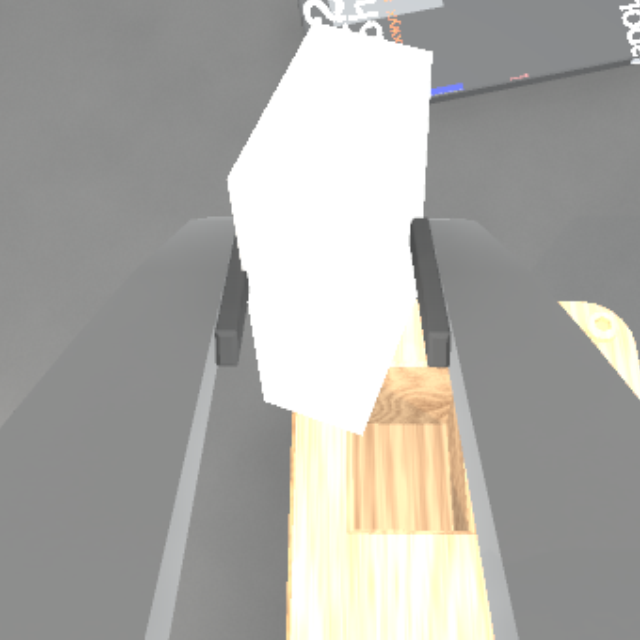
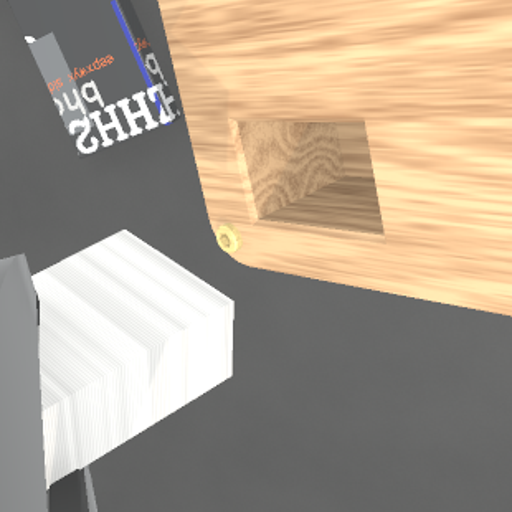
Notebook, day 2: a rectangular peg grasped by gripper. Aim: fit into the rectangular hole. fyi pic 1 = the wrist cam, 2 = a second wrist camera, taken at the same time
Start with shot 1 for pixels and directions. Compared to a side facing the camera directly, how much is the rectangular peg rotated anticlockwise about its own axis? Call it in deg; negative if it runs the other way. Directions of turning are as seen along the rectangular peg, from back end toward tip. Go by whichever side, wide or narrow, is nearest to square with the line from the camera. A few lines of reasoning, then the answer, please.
Across its tip, its midline runs from (297,328) to (391,359)
Square to the camera, that would run from (293,345) to (394,341)
So it's rolled about 23° clockwise
So: -23
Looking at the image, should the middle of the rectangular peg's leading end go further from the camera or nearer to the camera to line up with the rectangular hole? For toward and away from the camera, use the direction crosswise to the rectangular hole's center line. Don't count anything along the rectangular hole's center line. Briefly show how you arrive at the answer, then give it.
Shot 1: tip at (344,343), rectangular hole at (407,442)
Shot 2: tip at (176,300), rectangular hole at (302,177)
Let g be the gap along the axis, d the offset away from shot 1's camera, and s the offset to the right in shot 1
s ≈ -10.8 mm
In shot 1 it looks 12.4 mm out along the axis: 0.41 g + 0.91 d + 0.06 s = 12.4
In shot 2 it looks 25.2 mm out along the axis: 0.76 g + 0.58 d - 0.29 s = 25.2
Solving: g = 27.6 mm, d = 1.9 mm
So: Nearer
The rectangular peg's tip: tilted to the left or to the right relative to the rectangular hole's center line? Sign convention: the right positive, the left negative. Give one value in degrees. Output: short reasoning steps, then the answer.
Tip at (344,343)
50 mm back along its center line: (334,126)
If it were straight, that would be at (348,125)
The difference has a component of 13.9 px to the left
At about 8.88 px/mm, that's 13.9 / 8.88 = 1.6 mm
Its back end leans asin(1.6 / 50) = 2° that way, so its tip points to the right
So: 2
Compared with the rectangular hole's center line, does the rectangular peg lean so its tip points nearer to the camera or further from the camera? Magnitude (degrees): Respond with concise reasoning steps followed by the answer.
Tip at (344,343)
50 mm back along its center line: (334,126)
If it were straight, that would be at (348,125)
The difference has a component of 1.4 px nearer to the camera
At about 6.85 px/mm, that's 1.4 / 6.85 = 0.2 mm
Its back end leans asin(0.2 / 50) = 0° that way
So: 0 degrees
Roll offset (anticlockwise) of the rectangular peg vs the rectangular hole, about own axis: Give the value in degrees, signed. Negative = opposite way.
-21
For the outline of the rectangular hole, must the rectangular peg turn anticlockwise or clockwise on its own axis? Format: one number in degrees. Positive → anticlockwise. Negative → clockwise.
21
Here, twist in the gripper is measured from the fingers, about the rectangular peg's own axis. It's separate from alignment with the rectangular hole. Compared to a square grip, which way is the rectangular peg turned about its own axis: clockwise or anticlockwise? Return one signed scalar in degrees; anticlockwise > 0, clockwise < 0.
-21
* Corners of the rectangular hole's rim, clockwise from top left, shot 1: (351,364), (457,364), (469,528), (352,527)
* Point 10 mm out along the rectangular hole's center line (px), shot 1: (411,415)
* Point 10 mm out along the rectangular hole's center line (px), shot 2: (257,198)
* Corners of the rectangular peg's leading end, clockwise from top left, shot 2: (124,229), (233,301), (231,375), (128,300)
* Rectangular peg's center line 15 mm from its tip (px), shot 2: (101,342)
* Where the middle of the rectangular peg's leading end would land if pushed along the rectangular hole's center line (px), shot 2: (302,236)
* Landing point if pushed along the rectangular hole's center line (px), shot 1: (342,425)
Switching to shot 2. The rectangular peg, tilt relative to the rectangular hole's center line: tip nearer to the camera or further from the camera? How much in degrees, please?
1 degree nearer
